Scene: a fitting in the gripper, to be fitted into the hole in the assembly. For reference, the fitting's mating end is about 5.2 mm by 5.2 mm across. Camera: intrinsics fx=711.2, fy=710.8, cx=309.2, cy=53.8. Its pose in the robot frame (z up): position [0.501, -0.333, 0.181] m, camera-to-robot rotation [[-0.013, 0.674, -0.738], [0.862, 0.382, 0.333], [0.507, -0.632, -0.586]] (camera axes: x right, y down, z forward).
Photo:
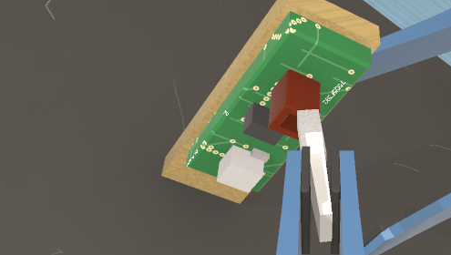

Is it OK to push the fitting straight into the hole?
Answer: No. Swing the fitting's rear end 7° to the left and 7° further from the camera, pivoting on its tip. Roll it 30° clockwise, as seen from its rear end. Move the fitting 3.3 mm to the left and 6.2 mm further from the camera. Then push it straight in.

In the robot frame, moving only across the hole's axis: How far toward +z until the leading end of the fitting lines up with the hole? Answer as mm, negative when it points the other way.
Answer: -7.0

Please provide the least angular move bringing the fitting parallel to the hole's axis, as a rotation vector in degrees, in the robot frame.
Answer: [0, 9, -3]

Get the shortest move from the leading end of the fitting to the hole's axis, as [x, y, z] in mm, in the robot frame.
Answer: [0.0, 0.0, -7.0]

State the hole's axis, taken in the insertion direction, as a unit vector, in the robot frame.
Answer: [-1.00, 0.01, 0.00]

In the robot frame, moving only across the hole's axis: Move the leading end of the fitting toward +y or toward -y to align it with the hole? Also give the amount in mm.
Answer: 0.0 mm

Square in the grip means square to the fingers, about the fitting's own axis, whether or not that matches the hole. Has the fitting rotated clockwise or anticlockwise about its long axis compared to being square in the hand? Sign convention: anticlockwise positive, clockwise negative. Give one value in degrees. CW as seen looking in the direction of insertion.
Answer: 0

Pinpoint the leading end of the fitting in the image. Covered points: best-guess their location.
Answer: x=307, y=117

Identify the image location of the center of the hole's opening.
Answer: x=293, y=124

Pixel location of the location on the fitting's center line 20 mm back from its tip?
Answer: x=317, y=177

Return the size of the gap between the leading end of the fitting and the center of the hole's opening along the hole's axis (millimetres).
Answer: 3.1

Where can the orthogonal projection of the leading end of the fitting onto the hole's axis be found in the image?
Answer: x=293, y=134

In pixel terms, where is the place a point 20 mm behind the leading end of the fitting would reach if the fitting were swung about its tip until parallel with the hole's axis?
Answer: x=305, y=184

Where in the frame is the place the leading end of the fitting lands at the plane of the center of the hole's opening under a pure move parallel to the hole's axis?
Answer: x=307, y=108
